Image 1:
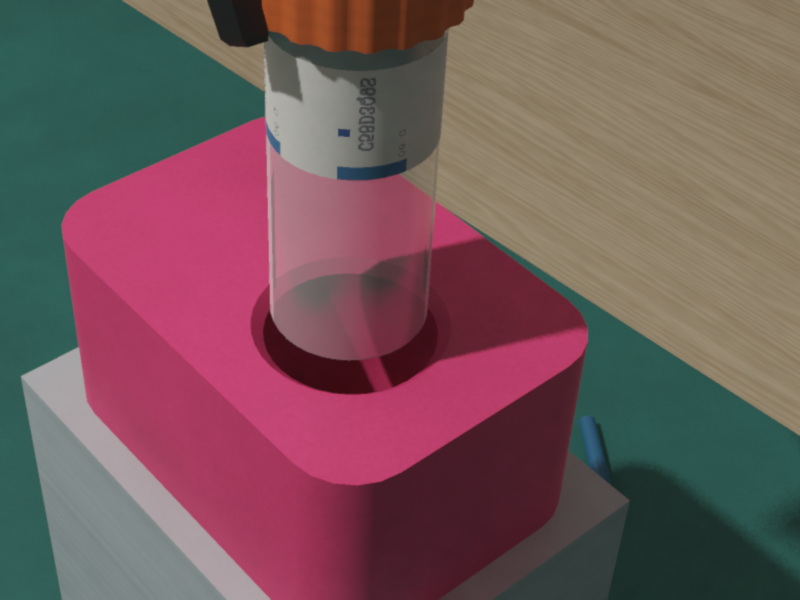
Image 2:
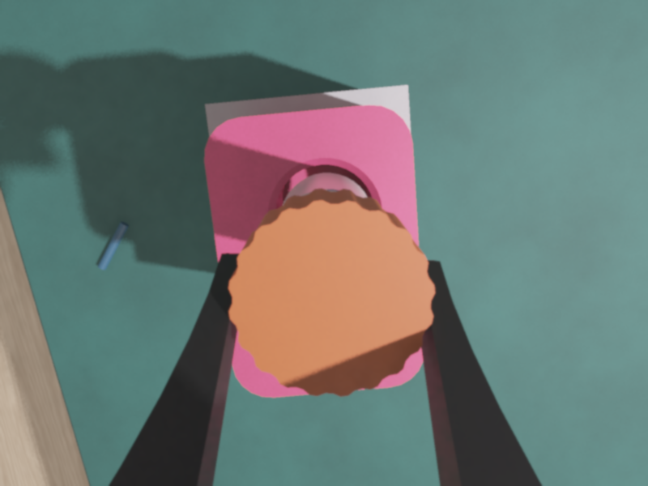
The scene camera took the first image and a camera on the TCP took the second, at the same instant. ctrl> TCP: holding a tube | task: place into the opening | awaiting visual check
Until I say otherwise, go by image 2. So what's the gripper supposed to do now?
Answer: It's lined up and straight, so push it straight in.
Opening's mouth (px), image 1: [350, 322]
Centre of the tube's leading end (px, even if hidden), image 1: [348, 309]
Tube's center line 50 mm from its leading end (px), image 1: [355, 45]
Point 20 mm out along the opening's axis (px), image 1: [353, 228]
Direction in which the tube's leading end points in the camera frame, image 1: [-0.04, 0.73, 0.68]
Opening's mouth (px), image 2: [325, 215]
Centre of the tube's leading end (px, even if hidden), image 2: [326, 218]
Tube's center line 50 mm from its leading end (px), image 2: [329, 263]
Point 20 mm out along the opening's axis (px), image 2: [325, 229]
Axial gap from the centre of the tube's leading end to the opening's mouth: 3.1 mm
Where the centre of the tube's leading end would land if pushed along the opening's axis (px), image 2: [326, 216]
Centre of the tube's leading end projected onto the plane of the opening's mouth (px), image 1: [348, 323]
